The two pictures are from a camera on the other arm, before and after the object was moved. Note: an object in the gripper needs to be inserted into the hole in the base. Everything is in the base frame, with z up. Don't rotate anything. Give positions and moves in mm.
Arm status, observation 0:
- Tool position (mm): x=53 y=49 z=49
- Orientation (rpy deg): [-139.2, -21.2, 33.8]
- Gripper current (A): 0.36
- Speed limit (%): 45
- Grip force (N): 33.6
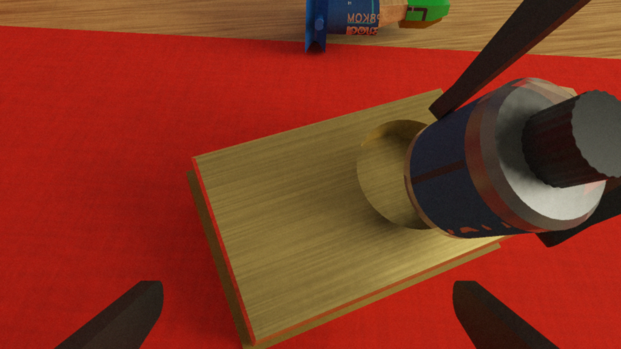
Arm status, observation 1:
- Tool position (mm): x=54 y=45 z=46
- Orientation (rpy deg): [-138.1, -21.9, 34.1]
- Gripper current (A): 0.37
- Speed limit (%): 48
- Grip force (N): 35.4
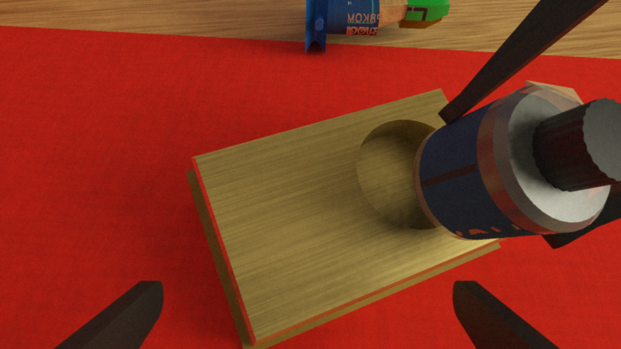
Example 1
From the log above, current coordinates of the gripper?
x=54 y=45 z=46
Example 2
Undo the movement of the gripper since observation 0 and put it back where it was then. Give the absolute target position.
x=53 y=49 z=49
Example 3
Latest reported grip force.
35.4 N
